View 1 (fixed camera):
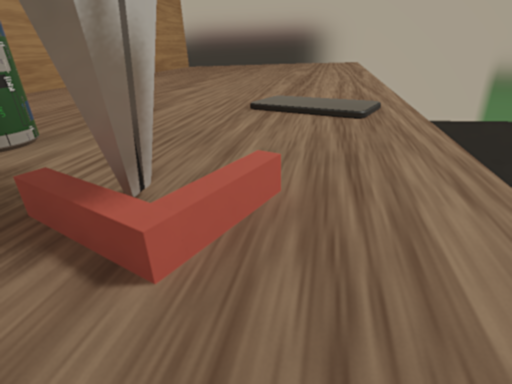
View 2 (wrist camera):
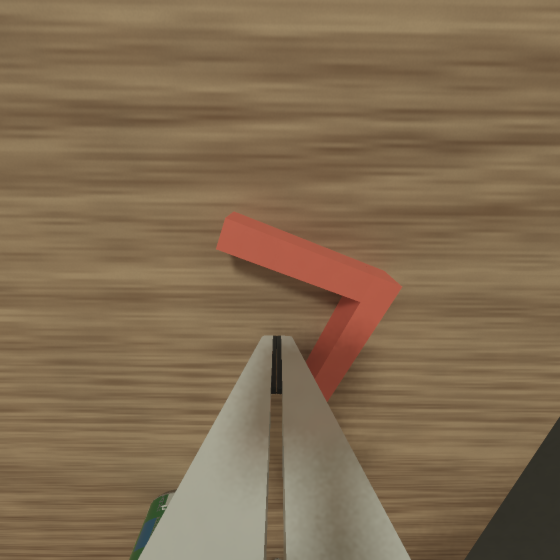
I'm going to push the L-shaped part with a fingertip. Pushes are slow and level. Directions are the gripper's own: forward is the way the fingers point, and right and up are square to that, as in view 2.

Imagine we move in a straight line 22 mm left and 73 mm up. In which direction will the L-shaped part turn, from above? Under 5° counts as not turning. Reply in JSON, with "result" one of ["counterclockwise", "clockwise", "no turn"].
{"result": "clockwise"}

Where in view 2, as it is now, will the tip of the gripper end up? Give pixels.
[233, 214]

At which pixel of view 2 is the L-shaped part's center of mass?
[321, 310]

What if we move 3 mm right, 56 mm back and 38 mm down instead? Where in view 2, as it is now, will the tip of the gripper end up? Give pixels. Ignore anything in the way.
[281, 481]
